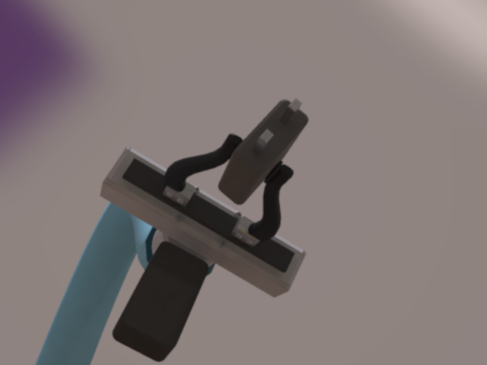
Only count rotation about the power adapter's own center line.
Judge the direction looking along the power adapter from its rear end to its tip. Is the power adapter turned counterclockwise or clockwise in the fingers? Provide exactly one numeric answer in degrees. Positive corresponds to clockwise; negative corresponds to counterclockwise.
-11.8

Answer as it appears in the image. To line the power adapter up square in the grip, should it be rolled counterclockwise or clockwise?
Counterclockwise
